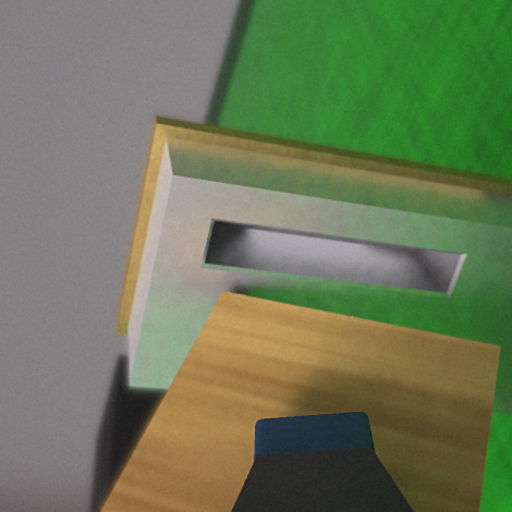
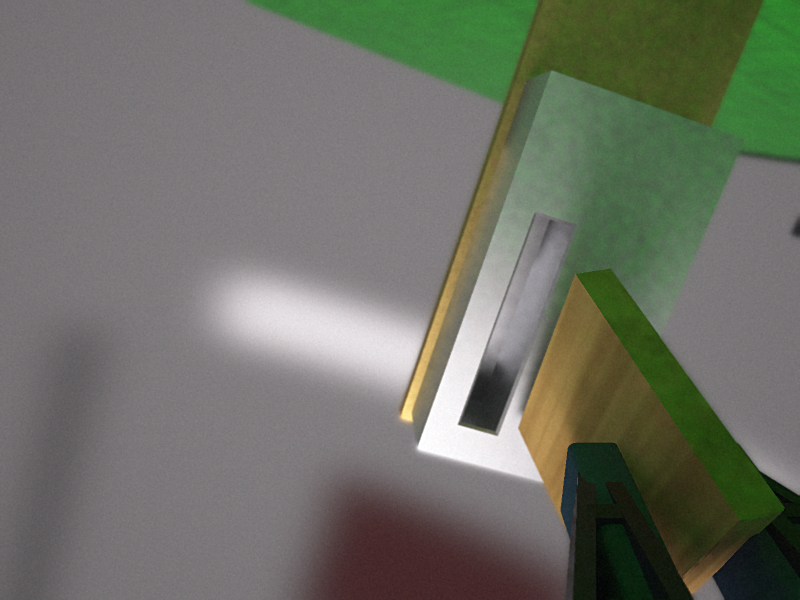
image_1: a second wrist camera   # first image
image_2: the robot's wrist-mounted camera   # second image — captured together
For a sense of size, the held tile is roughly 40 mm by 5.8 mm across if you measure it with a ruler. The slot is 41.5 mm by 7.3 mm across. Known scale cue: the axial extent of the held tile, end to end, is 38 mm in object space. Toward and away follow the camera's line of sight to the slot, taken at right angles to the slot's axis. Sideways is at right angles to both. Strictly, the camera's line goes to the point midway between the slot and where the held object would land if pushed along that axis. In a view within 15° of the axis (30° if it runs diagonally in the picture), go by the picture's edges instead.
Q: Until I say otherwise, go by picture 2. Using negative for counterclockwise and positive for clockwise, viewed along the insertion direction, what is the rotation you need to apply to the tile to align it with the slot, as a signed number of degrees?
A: +18.9°

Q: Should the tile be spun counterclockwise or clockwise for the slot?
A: Clockwise

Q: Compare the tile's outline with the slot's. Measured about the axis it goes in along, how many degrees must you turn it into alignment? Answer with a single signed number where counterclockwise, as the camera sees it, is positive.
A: -18.9 degrees

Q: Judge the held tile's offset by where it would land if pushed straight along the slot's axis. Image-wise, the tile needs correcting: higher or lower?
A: Higher

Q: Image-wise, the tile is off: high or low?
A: Low

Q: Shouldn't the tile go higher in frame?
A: Yes

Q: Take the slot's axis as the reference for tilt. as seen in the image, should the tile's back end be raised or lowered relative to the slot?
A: it should be raised.

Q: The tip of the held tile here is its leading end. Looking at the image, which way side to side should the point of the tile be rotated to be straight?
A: Right

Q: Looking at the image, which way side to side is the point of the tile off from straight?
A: Left

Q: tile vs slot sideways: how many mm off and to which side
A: 4.3 mm, right

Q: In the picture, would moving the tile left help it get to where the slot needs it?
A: Yes
